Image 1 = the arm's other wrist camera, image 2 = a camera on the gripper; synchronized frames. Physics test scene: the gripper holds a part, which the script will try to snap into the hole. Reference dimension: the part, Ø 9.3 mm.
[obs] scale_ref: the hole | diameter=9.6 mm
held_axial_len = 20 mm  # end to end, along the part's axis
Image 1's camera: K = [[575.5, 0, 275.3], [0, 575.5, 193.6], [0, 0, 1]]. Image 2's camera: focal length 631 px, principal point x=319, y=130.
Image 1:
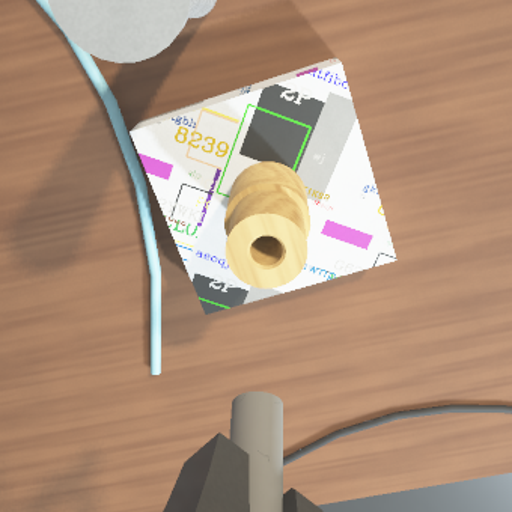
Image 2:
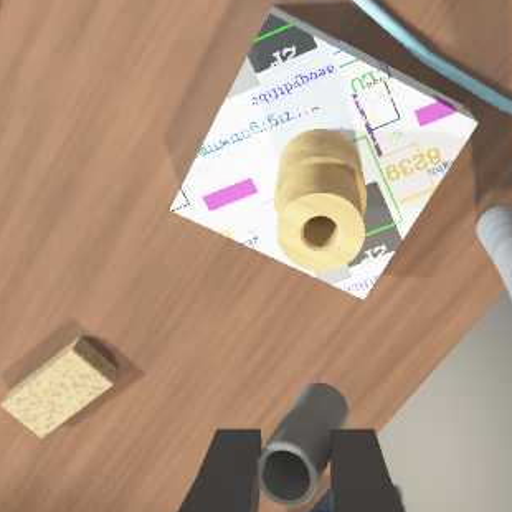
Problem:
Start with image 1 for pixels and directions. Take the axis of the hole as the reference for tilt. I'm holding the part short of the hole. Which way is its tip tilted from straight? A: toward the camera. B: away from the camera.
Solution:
A
